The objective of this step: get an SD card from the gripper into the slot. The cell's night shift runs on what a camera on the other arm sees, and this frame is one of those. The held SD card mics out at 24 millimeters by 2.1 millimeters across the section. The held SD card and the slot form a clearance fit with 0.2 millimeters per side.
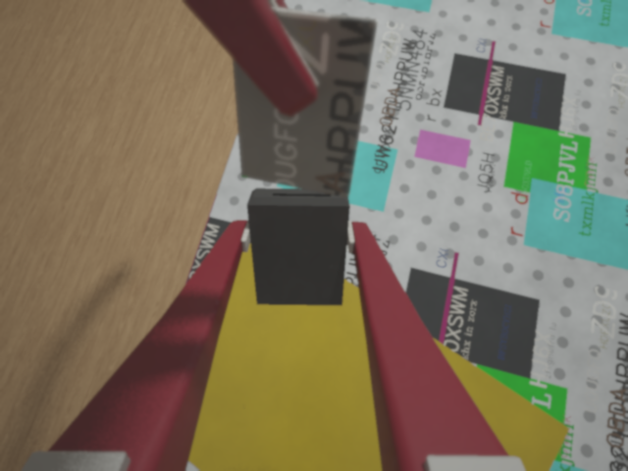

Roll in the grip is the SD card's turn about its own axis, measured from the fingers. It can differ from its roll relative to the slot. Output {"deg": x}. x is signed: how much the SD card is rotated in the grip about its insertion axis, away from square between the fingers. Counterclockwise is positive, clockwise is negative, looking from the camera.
{"deg": -13}
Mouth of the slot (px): [301, 195]
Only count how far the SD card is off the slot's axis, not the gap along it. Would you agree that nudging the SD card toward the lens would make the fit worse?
Yes
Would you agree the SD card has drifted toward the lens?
Yes
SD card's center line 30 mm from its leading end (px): [301, 25]
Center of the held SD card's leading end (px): [295, 185]
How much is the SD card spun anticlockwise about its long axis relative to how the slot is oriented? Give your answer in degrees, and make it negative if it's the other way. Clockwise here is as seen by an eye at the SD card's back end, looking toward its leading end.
-13
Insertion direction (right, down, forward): [-0.01, 0.85, 0.53]
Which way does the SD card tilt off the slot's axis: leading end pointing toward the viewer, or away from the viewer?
Away
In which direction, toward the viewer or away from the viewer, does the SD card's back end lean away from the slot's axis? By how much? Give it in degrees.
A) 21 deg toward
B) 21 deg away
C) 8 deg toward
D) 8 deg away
C
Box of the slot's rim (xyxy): [272, 193, 330, 196]
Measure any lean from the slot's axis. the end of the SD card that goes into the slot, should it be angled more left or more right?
right
